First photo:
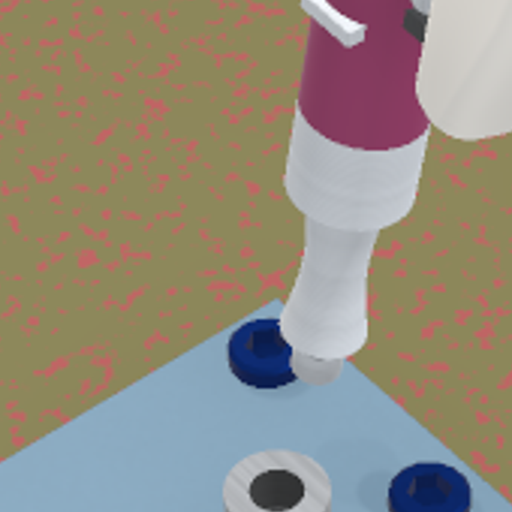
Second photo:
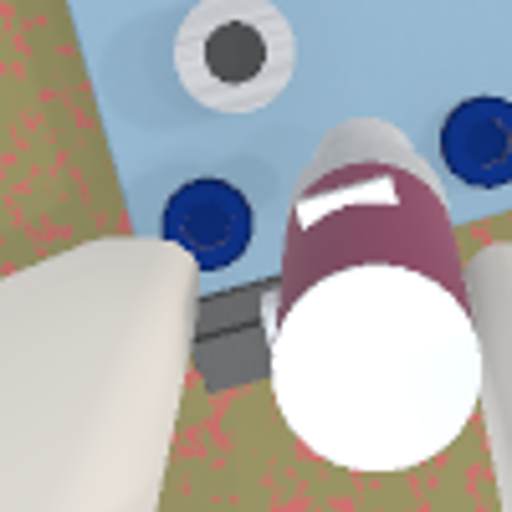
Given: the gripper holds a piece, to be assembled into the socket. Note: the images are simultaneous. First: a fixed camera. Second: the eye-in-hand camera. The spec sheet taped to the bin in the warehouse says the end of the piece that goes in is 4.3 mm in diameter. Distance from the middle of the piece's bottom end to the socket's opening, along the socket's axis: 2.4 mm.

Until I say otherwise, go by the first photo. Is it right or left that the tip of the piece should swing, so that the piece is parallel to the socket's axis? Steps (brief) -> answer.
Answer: Tip at (315, 367)
30 mm back along its center line: (367, 91)
If it were straight, that would be at (312, 94)
The difference has a component of 56.0 px right
At about 13.42 px/mm, that's 56.0 / 13.42 = 4.2 mm
Its tail end leans asin(4.2 / 30) = 8° that way, so its tip points left
Answer: Right
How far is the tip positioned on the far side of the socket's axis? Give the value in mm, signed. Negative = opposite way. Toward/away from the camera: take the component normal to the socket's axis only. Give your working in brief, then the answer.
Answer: Tip at (315, 367), socket at (276, 490)
Gap along the axis ≈ 2.4 mm
Pushed straight in, it lands at (316, 386)
Its miss has a component of 103.2 px away from the camera
Scale that way ≈ 9.13 px/mm
Offset = 103.2 / 9.13 = 11.3 mm
Answer: 11.3
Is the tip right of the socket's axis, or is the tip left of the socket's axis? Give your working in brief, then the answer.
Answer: Tip at (315, 367), socket at (276, 490)
Gap along the axis ≈ 2.4 mm
Pushed straight in, it lands at (316, 386)
Its miss has a component of 41.5 px right
Scale that way ≈ 12.14 px/mm
Offset = 41.5 / 12.14 = 3.4 mm
Answer: Right
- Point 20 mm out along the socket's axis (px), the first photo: (271, 319)
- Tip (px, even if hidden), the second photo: (364, 156)
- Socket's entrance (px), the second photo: (234, 52)
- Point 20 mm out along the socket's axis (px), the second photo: (233, 55)
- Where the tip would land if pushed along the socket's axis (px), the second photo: (362, 154)
